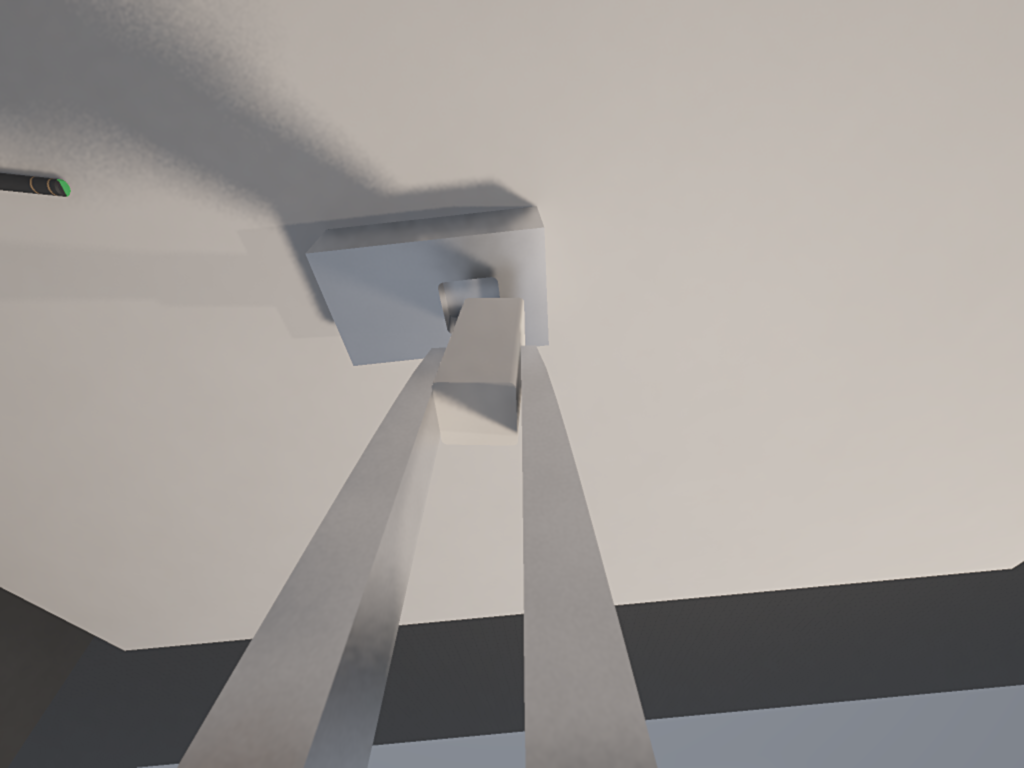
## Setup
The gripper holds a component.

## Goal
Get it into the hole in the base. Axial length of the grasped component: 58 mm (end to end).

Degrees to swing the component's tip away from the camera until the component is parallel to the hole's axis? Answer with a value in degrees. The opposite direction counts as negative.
-4
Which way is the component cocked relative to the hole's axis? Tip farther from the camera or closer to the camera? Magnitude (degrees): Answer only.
farther, 4°
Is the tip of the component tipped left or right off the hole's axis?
right
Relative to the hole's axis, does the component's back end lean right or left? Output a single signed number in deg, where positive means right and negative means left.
-7
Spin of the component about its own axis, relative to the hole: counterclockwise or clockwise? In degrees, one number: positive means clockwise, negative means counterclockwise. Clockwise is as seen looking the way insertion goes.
+3
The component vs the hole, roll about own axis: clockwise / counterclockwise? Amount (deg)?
clockwise, 3°
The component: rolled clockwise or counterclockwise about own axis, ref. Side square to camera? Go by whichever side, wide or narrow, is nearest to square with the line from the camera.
counterclockwise
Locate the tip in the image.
[495, 325]
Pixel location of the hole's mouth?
[471, 306]
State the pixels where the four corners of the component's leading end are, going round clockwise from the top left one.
[463, 298], [523, 297], [525, 350], [469, 350]
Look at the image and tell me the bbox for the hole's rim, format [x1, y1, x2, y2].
[436, 276, 503, 334]
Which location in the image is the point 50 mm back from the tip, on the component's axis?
[480, 398]
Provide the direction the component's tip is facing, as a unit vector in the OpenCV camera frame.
[0.06, -0.58, 0.81]
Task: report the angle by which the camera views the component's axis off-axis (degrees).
28°
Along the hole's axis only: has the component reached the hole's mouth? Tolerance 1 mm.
no
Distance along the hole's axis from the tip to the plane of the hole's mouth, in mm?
16.0 mm
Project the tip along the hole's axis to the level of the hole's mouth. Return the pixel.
[494, 306]
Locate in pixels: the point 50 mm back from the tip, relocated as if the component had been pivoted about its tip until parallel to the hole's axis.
[499, 407]
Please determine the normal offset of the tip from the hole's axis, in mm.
10.1 mm
